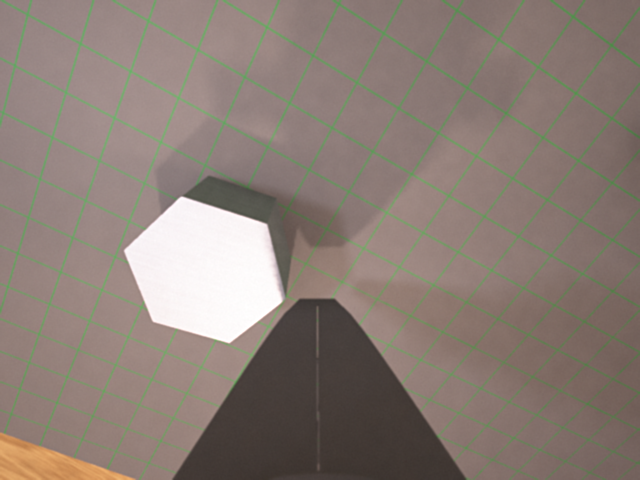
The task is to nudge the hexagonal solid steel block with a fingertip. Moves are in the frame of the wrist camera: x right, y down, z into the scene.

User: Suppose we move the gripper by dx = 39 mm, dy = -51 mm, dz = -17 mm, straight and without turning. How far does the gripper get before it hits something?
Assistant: All the way

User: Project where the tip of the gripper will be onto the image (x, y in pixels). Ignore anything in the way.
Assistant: (406, 193)

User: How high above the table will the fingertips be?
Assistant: 32 mm
